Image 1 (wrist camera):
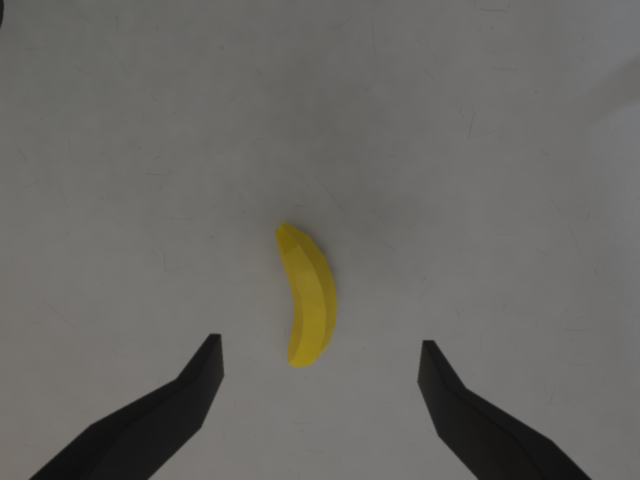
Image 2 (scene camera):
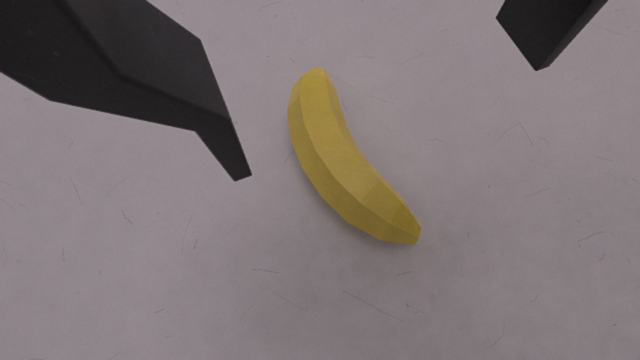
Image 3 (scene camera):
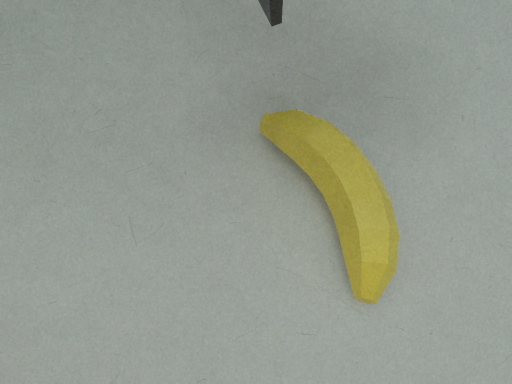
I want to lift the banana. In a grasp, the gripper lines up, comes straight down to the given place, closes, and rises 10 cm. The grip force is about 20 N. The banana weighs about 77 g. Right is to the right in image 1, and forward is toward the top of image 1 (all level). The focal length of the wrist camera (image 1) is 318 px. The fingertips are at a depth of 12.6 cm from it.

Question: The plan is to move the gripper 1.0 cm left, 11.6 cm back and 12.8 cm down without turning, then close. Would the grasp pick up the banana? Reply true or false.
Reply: false

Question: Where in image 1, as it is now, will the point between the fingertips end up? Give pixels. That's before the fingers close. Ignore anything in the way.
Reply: [311, 377]

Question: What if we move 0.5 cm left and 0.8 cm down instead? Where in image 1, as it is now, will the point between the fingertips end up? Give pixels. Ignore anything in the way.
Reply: [309, 347]

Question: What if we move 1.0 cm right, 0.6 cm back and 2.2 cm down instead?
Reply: [344, 338]

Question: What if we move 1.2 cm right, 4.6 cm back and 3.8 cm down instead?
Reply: [344, 385]
